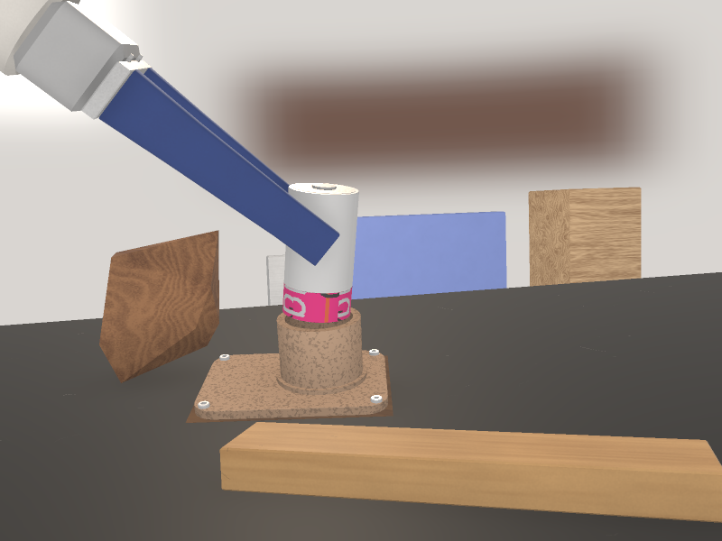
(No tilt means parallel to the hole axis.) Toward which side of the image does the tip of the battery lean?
Left
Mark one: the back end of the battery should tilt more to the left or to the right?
left
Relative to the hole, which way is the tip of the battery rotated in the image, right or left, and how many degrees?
Left, 6 degrees
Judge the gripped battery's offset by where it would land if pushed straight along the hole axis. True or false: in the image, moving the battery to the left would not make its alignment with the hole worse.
False
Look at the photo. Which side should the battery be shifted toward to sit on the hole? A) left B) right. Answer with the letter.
B
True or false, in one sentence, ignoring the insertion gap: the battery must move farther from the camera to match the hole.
True, it must move farther from the camera.
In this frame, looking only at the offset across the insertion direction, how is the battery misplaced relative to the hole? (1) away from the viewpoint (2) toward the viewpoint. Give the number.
2
